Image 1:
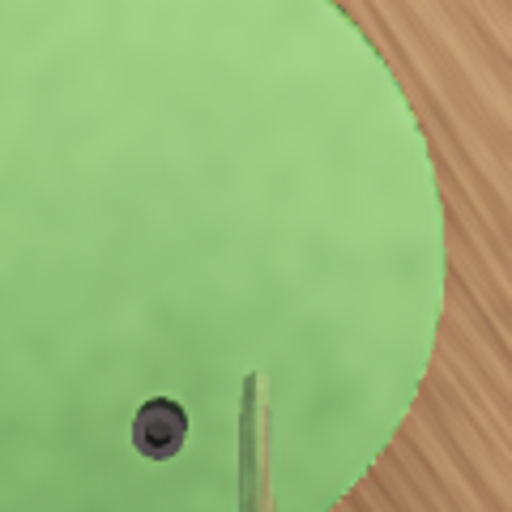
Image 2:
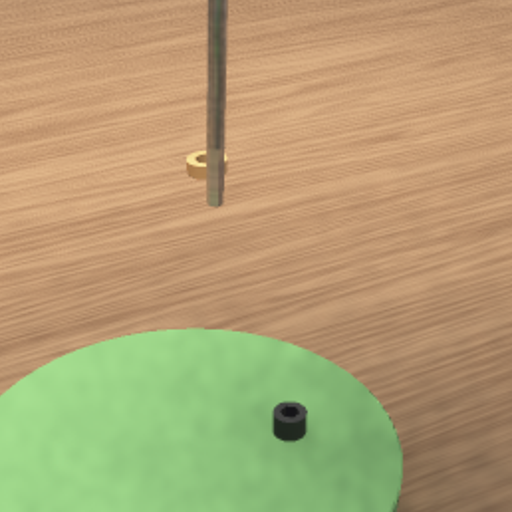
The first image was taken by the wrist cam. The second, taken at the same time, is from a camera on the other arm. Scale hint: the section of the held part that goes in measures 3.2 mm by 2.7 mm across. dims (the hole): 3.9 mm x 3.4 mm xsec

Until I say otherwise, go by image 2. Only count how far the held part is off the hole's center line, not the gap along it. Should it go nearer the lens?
Yes
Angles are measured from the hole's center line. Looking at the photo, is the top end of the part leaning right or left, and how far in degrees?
Right, 3°
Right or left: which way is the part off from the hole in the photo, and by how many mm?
Left, 14 mm
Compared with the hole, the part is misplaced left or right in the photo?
Left
